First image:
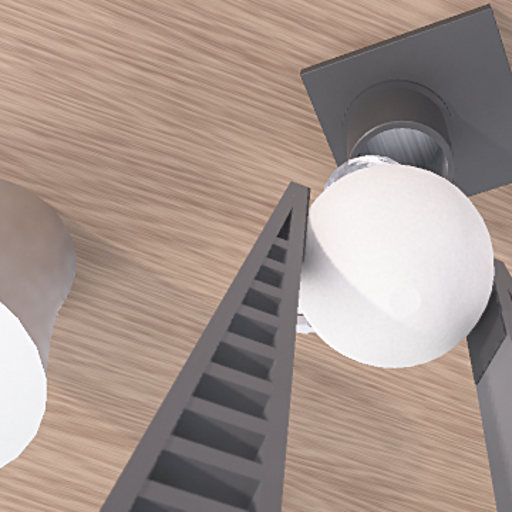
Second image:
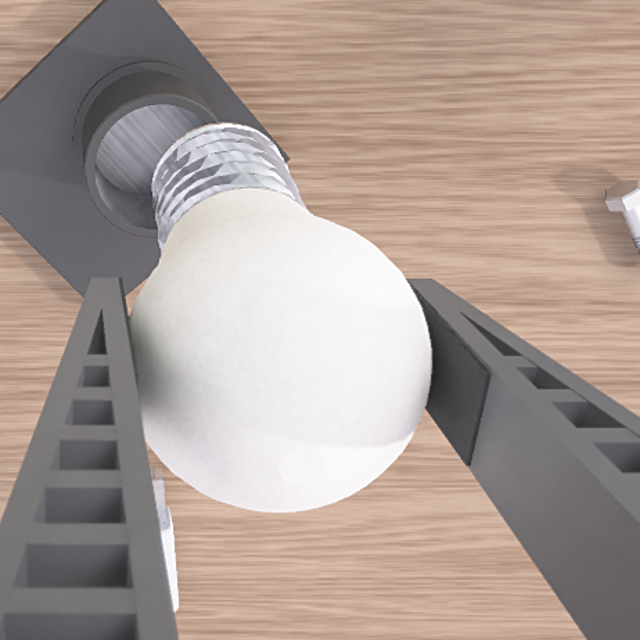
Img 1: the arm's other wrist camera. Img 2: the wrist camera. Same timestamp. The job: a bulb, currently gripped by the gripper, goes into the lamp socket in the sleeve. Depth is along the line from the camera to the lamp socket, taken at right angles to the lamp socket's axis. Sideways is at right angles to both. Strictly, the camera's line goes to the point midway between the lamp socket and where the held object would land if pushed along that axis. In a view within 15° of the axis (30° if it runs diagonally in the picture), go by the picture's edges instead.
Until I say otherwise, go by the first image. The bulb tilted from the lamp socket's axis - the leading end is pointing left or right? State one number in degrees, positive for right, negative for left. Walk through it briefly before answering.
Leading end at (369, 200)
50 mm back along its center line: (390, 259)
If it were straight, that would be at (372, 302)
The difference has a component of 20.8 px right
At about 4.59 px/mm, that's 20.8 / 4.59 = 4.5 mm
Its rear end leans asin(4.5 / 50) = 5° that way, so its leading end points left
Final answer: -5
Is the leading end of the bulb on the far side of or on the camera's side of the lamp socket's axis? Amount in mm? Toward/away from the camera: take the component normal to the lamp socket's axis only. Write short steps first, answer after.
The first image: leading end at (369, 200), lamp socket at (401, 171)
The second image: leading end at (217, 181), lamp socket at (158, 168)
Let g be the gap along the axis, d the offset away from the first image's camera, and s the offset to the right in the first image
s ≈ -9.4 mm
In the first image it looks 6.7 mm out along the axis: 0.42 g + 0.9 d + 0.04 s = 6.7
In the second image it looks 6.3 mm out along the axis: 0.28 g - 0.96 d + 0.09 s = 6.3
Solving: g = 20.2 mm, d = -1.6 mm
Final answer: Camera's side, 1.6 mm
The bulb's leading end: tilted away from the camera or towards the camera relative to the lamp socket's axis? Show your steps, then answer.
If it were straight, the bulb would be seen about 27° from end-on
It's seen about 16° from end-on
Its rear end leans 27 - 16 = 11° towards the camera, so its leading end points away from the camera
Final answer: Away
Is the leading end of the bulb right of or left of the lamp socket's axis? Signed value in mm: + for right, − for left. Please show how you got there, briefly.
Leading end at (369, 200), lamp socket at (401, 171)
Gap along the axis ≈ 20.0 mm
Pushed straight in, it lands at (368, 169)
Its miss has a component of 32.8 px left
Scale that way ≈ 3.5 px/mm
Offset = 32.8 / 3.5 = 9.4 mm
Final answer: -9.4
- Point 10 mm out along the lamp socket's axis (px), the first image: (402, 186)
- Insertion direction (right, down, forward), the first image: [0.00, -0.42, 0.91]
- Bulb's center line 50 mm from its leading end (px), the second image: (266, 345)
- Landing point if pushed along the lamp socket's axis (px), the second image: (202, 155)
